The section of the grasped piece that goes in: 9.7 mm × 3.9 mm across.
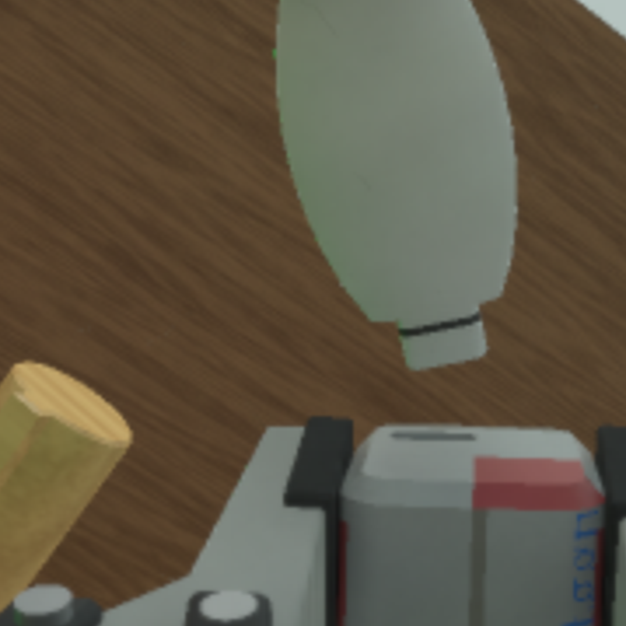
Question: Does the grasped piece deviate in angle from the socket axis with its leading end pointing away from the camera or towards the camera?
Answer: Away
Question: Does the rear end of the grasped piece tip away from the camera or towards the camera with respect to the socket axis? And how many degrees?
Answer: Towards, 9°
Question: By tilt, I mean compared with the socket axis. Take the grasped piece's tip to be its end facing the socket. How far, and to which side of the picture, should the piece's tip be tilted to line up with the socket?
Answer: 14° to the left
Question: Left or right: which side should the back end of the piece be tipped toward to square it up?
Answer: Right
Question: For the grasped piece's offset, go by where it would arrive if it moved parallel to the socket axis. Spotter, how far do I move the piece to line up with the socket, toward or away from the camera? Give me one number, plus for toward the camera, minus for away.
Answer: +8 mm
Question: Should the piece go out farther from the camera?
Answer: No
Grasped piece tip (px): [447, 359]
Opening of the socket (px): [433, 436]
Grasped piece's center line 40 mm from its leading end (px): [373, 25]
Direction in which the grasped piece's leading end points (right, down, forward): [0.20, 0.95, 0.23]
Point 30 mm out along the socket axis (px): [441, 170]
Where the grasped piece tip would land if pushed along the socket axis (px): [445, 422]
